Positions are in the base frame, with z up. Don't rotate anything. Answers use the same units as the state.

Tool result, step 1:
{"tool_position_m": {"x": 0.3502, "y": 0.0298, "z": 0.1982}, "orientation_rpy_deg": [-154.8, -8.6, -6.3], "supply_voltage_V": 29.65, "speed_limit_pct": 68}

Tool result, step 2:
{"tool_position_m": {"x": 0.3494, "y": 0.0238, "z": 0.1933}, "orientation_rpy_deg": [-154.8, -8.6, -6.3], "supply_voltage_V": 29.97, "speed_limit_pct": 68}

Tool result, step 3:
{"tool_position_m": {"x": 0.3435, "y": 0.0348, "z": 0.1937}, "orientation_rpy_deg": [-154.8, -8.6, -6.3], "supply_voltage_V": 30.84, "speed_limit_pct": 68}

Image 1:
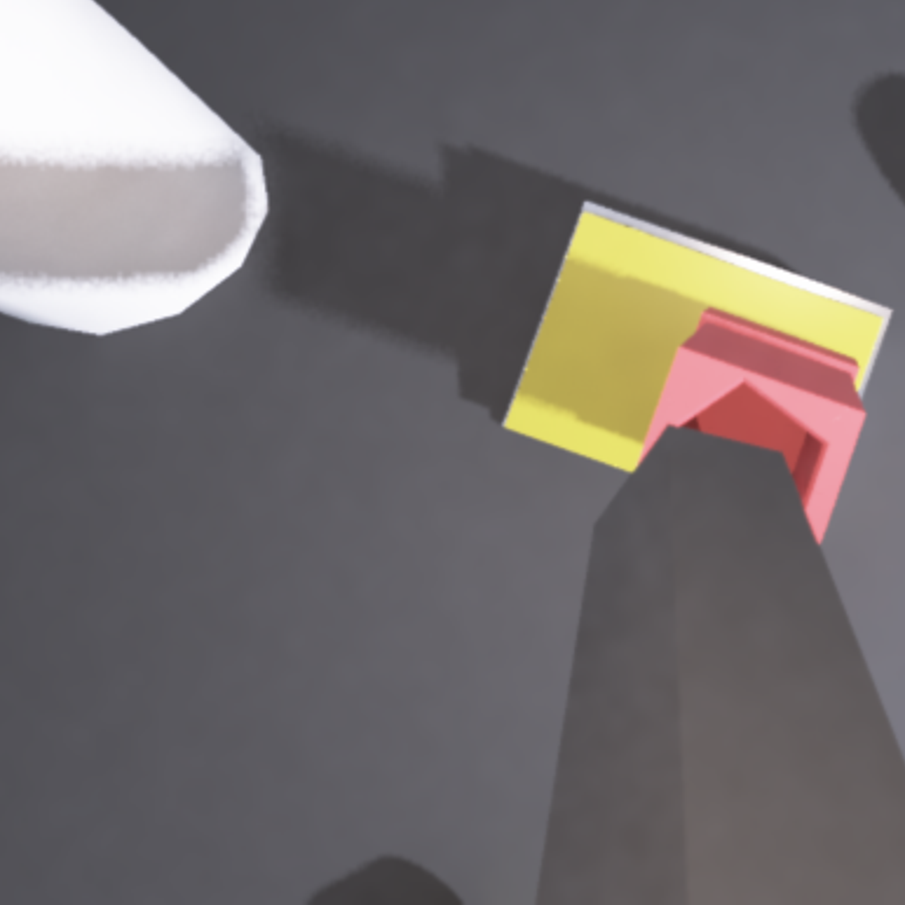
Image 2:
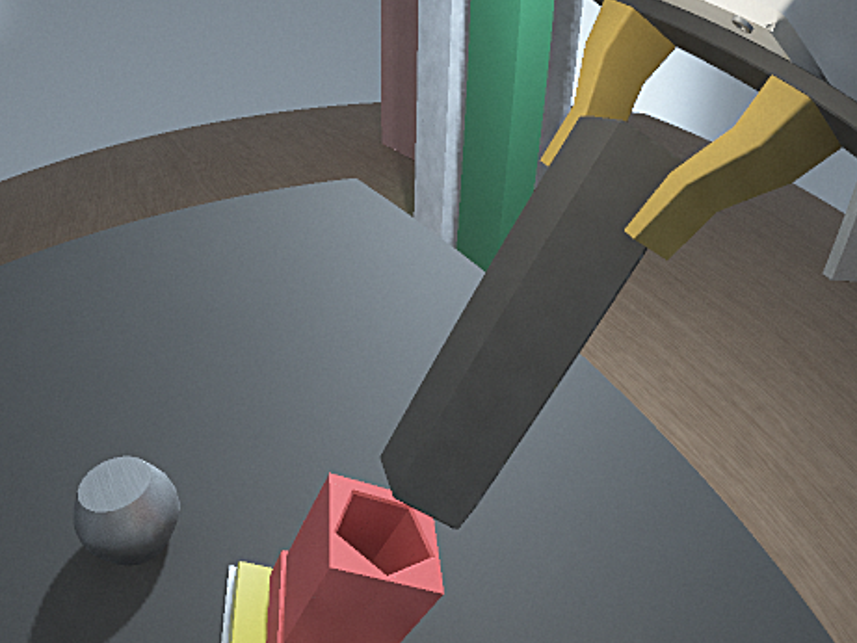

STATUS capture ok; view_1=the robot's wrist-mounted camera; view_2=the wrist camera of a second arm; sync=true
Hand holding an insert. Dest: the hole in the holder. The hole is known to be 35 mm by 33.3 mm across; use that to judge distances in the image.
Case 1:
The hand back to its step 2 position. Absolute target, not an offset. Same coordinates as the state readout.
{"x": 0.3494, "y": 0.0238, "z": 0.1933}
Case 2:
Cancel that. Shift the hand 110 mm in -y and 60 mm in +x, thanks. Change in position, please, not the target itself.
{"x": 0.0600, "y": -0.1100, "z": 0.0000}
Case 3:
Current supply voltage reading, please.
30.84 V
